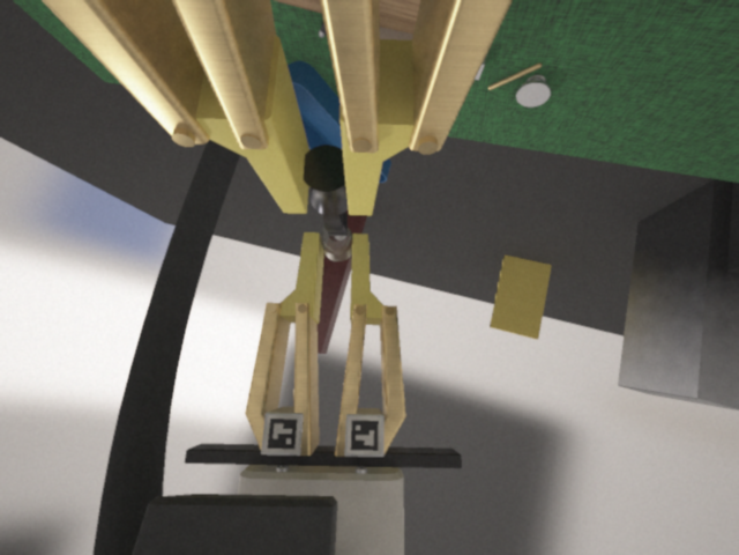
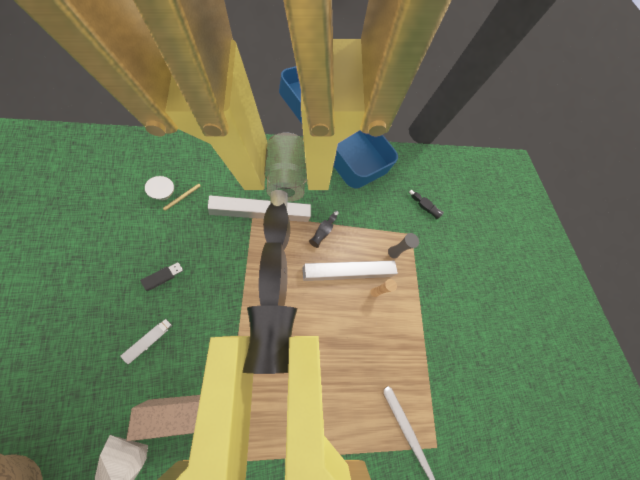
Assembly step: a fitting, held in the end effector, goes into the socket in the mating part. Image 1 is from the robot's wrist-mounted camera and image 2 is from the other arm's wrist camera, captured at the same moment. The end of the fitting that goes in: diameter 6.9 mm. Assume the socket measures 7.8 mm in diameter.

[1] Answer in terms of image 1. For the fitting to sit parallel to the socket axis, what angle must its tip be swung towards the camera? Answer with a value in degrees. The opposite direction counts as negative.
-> -0.1
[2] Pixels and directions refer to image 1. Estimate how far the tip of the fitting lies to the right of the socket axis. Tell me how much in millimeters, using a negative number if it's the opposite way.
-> +2.4
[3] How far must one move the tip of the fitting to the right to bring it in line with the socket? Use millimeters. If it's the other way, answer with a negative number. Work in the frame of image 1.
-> -2.4
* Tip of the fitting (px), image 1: [340, 234]
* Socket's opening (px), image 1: [335, 234]
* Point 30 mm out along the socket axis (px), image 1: [329, 211]
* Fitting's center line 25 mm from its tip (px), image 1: [336, 215]
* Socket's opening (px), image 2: [285, 192]
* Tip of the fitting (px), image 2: [279, 194]
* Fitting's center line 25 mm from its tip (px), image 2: [275, 252]
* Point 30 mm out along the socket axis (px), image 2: [282, 263]
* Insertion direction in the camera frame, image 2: [0.00, -0.94, 0.35]
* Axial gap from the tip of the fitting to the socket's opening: 0.8 mm
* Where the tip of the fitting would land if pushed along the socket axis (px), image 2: [279, 192]
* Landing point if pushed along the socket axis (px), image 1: [340, 234]
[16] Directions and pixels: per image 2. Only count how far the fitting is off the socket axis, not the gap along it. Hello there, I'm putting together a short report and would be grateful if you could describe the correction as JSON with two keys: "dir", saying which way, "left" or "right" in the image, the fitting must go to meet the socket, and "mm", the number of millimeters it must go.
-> {"dir": "right", "mm": 2.5}
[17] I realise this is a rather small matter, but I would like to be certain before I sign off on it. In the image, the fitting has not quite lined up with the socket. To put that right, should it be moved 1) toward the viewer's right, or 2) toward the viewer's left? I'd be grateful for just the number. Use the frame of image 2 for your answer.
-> 1
